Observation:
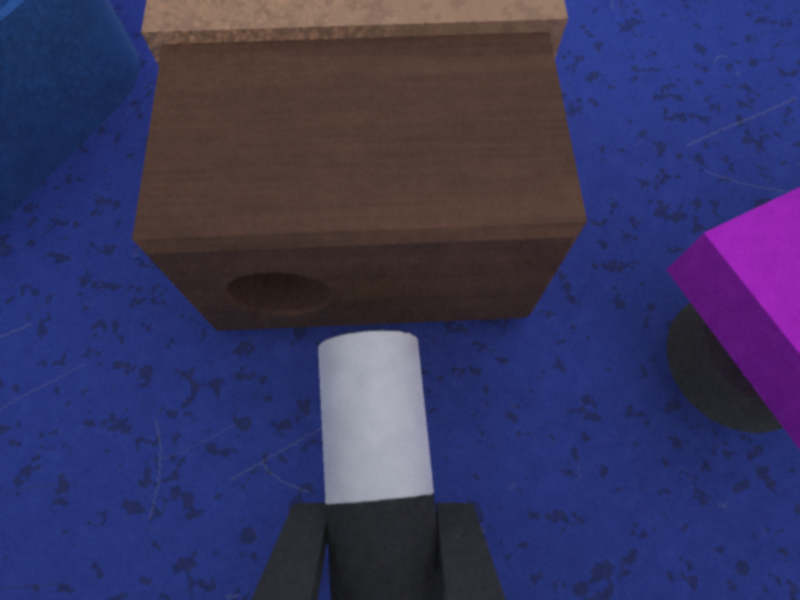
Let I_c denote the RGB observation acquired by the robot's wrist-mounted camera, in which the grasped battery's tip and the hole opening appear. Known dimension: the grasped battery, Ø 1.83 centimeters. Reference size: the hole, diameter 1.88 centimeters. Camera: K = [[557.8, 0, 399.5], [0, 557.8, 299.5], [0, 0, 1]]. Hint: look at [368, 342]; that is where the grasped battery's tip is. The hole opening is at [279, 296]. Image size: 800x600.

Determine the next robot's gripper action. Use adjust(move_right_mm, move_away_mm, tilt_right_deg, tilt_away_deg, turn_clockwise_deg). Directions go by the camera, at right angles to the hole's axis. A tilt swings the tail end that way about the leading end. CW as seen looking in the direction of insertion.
adjust(-16.4, 0.3, -3, -4, 0)
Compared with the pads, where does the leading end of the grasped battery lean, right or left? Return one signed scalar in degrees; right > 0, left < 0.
-5.3
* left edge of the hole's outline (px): [227, 295]
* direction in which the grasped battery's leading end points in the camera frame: [-0.09, -0.95, 0.31]
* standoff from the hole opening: 9 mm
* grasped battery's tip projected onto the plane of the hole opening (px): [367, 296]
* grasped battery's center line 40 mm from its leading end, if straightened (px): [374, 585]
